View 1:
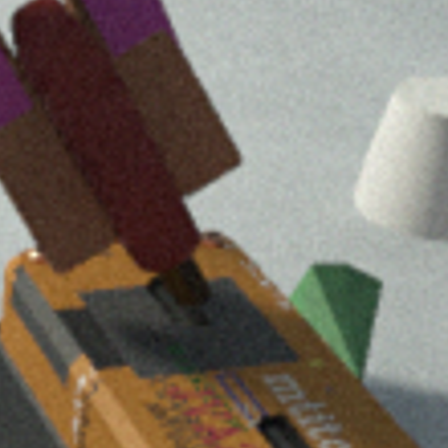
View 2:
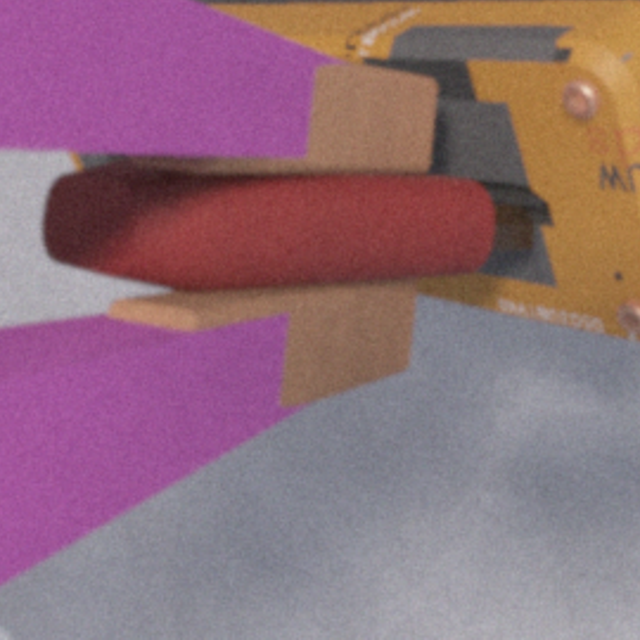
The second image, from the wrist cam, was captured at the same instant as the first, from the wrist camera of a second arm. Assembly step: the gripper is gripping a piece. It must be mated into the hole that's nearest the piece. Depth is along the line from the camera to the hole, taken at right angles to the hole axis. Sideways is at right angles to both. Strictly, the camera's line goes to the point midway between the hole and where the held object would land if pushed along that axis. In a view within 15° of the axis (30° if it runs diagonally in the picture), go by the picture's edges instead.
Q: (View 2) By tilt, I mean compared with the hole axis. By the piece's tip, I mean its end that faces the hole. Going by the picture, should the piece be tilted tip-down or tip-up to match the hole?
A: tip-up
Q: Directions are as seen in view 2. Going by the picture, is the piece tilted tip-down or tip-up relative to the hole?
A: tip-down
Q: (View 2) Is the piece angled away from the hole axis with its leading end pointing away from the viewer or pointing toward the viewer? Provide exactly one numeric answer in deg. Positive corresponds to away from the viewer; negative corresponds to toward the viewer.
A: 18
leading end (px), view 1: (181, 281)
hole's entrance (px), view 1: (174, 301)
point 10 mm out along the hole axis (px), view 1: (182, 237)
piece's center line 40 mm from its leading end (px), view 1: (63, 60)
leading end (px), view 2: (486, 220)
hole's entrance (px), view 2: (498, 201)
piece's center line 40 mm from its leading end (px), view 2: (163, 223)
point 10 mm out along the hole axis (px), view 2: (442, 248)
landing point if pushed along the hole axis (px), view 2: (502, 207)
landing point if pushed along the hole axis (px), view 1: (179, 300)
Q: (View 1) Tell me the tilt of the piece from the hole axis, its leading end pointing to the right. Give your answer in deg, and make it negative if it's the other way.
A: 27
